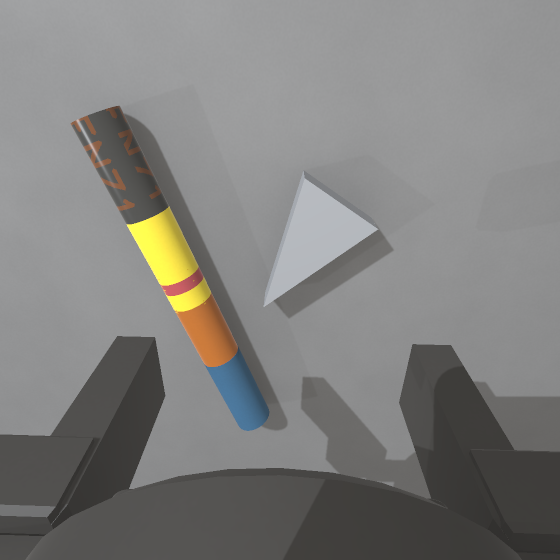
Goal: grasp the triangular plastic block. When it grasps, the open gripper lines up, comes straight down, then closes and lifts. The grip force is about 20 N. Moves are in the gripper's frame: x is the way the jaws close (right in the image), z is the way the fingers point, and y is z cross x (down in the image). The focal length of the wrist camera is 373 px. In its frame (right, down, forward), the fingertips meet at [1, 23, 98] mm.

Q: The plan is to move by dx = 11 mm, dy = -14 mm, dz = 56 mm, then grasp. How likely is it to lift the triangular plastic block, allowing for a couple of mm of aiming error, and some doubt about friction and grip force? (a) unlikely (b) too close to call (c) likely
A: c

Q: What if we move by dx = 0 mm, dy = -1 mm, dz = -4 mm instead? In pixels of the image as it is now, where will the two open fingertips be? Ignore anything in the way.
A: [157, 370] and [408, 377]

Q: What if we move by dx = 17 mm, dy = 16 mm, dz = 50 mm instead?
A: [247, 311] and [405, 315]

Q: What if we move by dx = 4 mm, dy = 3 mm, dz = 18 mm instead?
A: [195, 331] and [400, 337]

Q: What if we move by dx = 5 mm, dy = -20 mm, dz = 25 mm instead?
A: [194, 255] and [407, 260]
